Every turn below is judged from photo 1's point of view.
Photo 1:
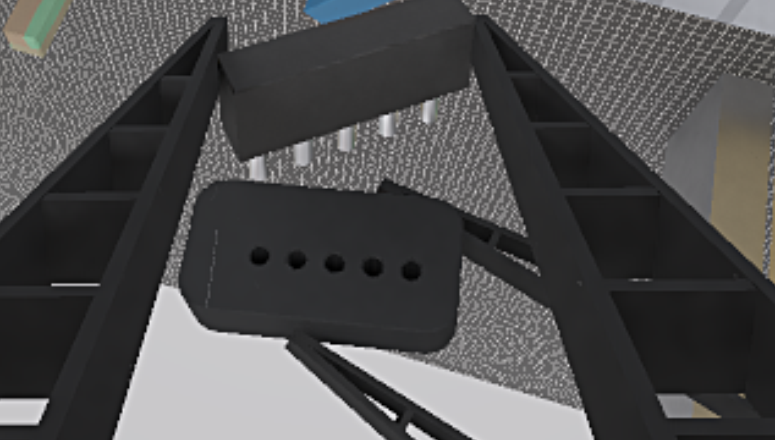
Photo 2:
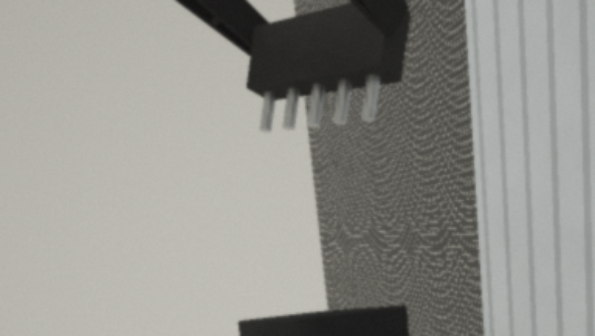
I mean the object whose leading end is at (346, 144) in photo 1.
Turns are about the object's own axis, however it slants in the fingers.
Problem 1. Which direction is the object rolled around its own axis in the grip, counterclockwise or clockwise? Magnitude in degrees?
counterclockwise, 24°
